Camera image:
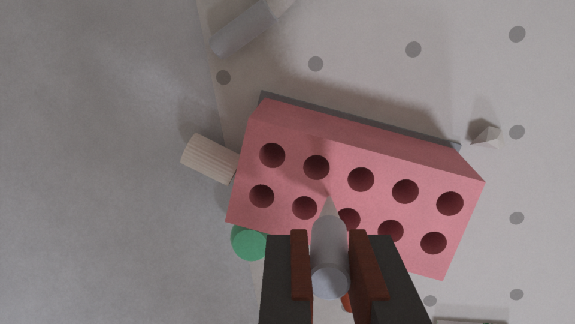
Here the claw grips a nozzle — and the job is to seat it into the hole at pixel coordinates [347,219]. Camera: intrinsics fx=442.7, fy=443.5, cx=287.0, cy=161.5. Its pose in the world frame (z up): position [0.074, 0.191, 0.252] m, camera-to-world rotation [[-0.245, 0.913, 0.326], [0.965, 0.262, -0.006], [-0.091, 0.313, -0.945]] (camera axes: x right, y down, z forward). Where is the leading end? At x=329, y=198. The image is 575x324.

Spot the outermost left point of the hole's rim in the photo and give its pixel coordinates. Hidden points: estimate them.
x=334, y=220
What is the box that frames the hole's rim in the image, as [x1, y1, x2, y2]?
[334, 207, 360, 231]
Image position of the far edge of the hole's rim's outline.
x=347, y=231
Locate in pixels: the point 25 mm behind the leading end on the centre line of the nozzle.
x=329, y=221
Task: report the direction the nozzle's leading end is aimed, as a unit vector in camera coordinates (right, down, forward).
[0.09, -0.31, 0.95]
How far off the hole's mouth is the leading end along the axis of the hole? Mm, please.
2 mm
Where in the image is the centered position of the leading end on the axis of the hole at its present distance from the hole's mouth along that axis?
x=347, y=221
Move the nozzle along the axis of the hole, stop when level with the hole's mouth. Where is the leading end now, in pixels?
x=329, y=197
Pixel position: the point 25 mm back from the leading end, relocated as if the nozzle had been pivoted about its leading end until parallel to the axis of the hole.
x=329, y=221
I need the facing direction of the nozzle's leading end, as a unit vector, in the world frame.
[0.00, 0.00, -1.00]
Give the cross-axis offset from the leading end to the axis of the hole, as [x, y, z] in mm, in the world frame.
[8.8, 11.6, 0.0]
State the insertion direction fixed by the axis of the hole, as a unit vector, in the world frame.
[0.00, 0.00, -1.00]
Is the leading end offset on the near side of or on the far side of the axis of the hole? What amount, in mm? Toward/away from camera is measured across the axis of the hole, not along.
12 mm to the near side
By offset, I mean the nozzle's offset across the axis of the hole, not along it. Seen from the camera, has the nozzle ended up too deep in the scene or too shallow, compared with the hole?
Too shallow
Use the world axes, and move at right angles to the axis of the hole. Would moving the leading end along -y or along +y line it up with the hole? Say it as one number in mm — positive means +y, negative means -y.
12
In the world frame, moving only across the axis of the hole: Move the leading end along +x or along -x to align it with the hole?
+x
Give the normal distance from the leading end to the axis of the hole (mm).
15
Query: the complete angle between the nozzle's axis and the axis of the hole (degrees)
0
